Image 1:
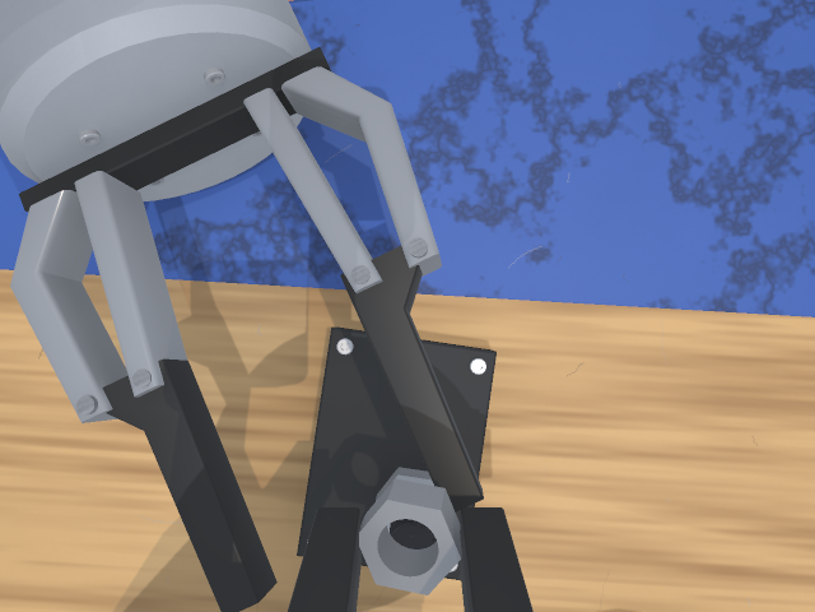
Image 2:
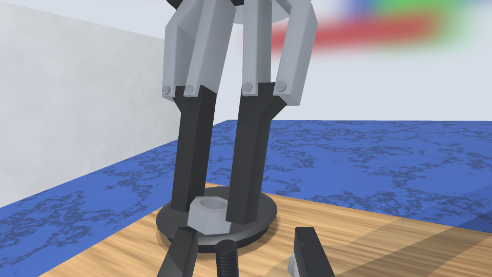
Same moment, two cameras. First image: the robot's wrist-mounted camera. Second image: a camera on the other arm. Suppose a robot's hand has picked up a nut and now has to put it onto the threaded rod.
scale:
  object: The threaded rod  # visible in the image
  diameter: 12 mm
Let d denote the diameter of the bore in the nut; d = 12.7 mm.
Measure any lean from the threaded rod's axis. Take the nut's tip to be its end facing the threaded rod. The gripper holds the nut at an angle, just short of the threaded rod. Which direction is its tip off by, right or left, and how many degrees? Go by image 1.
Right, 8 degrees

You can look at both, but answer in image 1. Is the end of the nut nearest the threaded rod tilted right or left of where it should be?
right

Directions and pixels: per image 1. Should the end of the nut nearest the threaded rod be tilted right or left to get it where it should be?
left

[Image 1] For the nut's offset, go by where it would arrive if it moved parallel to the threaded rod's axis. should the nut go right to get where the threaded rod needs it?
no

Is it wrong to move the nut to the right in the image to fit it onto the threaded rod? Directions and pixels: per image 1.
Yes

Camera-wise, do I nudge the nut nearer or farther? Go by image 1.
farther

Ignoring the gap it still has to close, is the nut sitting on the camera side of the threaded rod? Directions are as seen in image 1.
Yes

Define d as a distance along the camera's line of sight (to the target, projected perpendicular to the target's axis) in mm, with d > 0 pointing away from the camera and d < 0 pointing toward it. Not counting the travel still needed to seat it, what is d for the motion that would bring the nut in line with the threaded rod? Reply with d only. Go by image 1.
12

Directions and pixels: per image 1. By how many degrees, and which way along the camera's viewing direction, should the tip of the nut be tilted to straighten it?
11° away from the camera

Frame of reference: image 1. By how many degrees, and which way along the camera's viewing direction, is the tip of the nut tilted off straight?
11° toward the camera

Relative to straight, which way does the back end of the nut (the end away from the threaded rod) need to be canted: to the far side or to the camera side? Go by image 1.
Camera side
